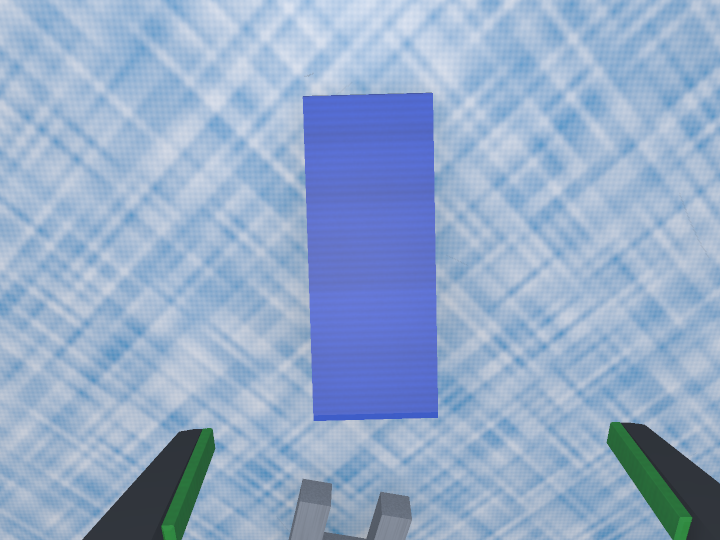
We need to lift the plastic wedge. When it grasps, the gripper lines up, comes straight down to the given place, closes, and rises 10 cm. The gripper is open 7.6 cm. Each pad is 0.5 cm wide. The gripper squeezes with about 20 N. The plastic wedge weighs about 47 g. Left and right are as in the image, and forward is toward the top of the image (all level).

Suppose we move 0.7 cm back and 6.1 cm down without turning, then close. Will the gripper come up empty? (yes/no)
no

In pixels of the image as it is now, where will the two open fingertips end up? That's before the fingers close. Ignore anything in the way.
[266, 324] and [513, 321]

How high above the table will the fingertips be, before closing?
1.1 cm

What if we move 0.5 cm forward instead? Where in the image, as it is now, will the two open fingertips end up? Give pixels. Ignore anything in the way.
[212, 415] and [611, 409]

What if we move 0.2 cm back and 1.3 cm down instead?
[230, 405] and [580, 400]

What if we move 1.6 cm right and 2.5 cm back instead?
[301, 532] and [661, 526]

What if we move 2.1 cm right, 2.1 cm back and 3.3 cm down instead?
[333, 418] and [617, 414]

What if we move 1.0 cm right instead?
[264, 437] and [657, 431]

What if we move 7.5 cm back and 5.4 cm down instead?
[276, 512] and [497, 509]

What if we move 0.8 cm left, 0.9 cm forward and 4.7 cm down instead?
[226, 295] and [506, 291]
